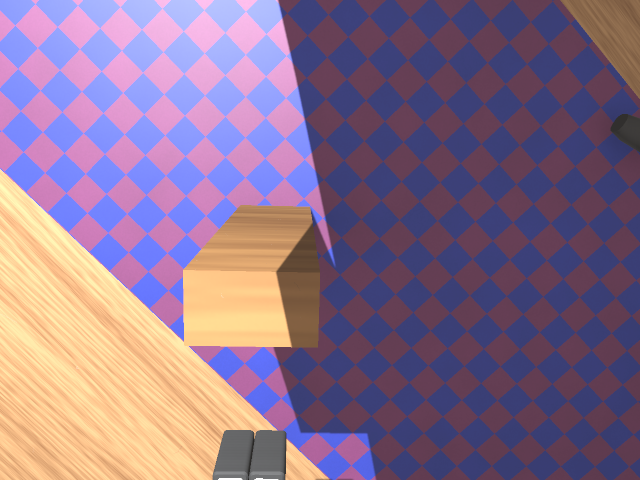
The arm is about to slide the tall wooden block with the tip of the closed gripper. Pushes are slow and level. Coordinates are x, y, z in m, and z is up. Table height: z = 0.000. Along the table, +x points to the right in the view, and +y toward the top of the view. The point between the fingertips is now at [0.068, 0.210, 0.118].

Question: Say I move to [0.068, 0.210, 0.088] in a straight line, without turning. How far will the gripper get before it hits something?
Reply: All the way
